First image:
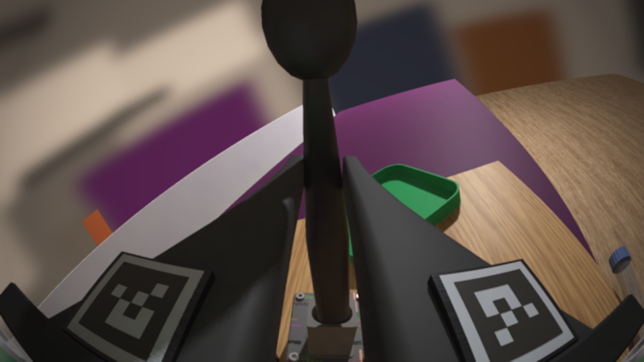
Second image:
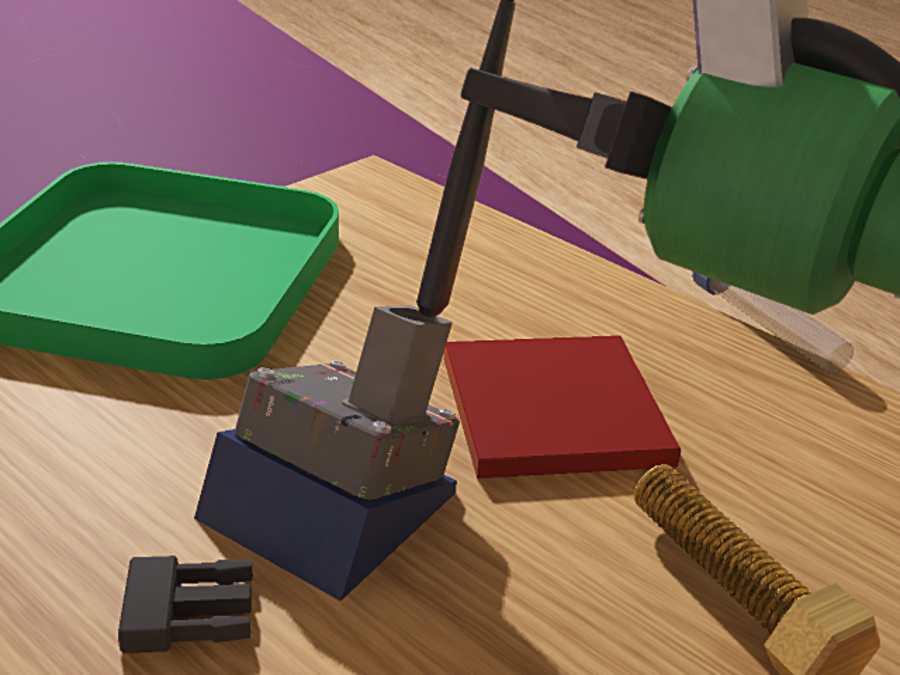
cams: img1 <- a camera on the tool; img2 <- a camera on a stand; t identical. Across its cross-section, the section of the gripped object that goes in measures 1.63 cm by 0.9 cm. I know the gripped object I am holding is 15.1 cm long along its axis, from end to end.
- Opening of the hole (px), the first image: [332, 312]
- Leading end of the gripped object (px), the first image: [333, 318]
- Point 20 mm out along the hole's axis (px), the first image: [333, 290]
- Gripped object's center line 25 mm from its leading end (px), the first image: [331, 289]
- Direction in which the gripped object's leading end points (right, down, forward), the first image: [0.07, 0.91, 0.40]
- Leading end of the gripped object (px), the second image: [429, 313]
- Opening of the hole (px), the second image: [414, 314]
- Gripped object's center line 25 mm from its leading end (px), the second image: [446, 246]
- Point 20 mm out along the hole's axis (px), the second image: [429, 261]
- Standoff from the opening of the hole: 2.4 mm
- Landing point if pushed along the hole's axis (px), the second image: [428, 319]
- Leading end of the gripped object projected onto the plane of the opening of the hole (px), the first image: [333, 321]
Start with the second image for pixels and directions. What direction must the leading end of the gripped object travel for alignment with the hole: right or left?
Left
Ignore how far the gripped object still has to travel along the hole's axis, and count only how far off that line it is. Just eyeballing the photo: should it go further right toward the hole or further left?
It should go further left.
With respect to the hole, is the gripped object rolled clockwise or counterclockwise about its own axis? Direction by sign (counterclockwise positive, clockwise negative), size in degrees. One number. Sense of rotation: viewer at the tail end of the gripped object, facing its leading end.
9
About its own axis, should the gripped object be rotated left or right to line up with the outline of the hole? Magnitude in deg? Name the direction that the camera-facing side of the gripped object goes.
9° left
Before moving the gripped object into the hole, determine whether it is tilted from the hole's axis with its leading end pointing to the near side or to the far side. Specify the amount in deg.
5° to the far side
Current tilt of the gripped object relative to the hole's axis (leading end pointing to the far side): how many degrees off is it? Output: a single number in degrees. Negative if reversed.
5
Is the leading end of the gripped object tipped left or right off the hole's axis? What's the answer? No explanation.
Right
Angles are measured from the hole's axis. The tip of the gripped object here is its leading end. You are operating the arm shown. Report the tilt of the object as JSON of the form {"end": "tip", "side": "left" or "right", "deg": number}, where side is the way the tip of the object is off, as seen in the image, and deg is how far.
{"end": "tip", "side": "right", "deg": 2}
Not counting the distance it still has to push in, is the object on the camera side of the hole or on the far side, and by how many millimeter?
On the camera side, 2.1 mm.
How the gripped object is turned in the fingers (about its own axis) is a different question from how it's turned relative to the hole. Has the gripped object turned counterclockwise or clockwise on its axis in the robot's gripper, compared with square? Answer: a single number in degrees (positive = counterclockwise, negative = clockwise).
9
